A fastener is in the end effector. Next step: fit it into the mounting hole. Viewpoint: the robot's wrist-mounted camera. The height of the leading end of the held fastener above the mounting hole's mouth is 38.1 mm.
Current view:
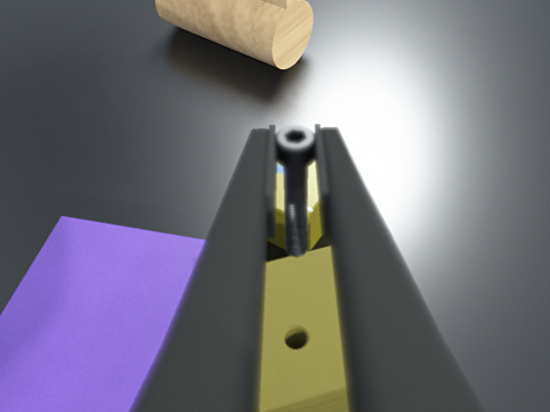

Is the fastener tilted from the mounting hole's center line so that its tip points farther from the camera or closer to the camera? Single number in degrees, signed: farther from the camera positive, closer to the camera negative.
-3.7

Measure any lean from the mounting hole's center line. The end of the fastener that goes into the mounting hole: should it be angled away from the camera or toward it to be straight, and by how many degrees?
Away from the camera, 3.7°

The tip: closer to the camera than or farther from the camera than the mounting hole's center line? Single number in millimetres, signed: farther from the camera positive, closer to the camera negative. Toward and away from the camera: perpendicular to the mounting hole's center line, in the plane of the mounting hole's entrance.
1.1

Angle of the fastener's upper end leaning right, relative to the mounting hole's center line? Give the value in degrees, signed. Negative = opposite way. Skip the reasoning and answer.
1.0

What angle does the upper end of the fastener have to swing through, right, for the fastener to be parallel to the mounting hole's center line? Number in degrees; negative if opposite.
-1.0
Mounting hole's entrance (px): x=295, y=337
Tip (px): x=296, y=249
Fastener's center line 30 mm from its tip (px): x=295, y=147
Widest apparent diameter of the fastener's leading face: 22 px
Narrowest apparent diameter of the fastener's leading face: 16 px
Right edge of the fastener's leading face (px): x=307, y=248
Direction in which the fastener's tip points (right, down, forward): [0.02, 0.74, 0.67]
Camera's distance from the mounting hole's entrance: 17.1 cm
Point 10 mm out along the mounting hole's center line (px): x=294, y=318
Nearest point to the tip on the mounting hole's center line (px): x=292, y=253
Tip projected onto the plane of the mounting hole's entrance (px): x=299, y=333
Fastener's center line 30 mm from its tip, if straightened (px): x=293, y=154
